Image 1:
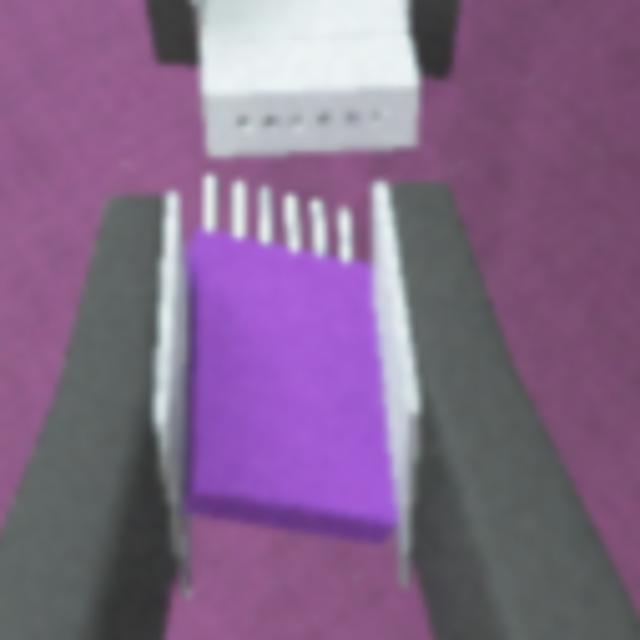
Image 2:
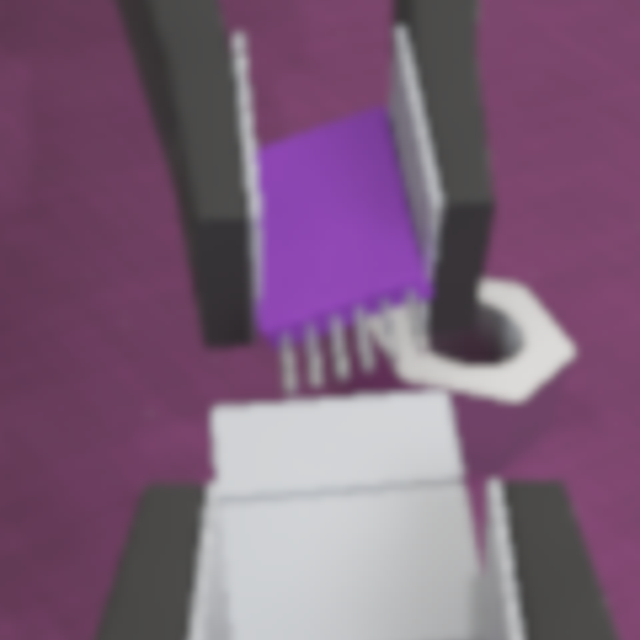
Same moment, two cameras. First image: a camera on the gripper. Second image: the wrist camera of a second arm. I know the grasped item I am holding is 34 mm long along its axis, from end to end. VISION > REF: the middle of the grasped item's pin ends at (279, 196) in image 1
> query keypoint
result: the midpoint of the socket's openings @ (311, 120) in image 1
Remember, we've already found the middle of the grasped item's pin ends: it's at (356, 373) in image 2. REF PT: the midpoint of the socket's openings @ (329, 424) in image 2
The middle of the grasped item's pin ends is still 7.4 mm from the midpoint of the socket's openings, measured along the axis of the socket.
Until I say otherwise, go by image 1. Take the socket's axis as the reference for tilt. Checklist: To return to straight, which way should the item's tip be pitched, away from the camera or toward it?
The tip should be pitched 6° away from the camera.
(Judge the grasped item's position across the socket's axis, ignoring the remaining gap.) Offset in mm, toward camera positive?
-3.0 mm
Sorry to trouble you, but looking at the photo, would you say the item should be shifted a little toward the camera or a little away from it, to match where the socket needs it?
toward
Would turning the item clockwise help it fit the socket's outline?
No.
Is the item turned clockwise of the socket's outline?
Yes.
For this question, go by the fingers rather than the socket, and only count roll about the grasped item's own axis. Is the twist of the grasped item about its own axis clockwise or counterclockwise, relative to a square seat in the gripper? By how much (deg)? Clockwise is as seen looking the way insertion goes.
Clockwise, 22 degrees
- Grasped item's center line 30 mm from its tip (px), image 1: (289, 473)
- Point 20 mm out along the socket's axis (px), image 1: (323, 262)
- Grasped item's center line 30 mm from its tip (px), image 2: (322, 164)
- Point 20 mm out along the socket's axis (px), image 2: (306, 250)
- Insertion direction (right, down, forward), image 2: [0.13, 0.82, -0.56]
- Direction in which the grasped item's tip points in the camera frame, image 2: [0.14, 0.76, -0.64]
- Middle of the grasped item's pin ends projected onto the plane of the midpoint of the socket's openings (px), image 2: (366, 440)
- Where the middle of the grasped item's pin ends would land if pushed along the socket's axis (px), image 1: (276, 148)
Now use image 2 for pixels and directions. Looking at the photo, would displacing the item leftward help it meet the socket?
Yes
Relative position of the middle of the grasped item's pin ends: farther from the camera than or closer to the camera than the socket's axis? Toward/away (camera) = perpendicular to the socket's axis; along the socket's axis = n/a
Farther
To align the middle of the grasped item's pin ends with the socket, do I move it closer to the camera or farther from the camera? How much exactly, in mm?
Closer, 3.4 mm
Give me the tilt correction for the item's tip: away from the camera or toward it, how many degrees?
Away from the camera, 6°
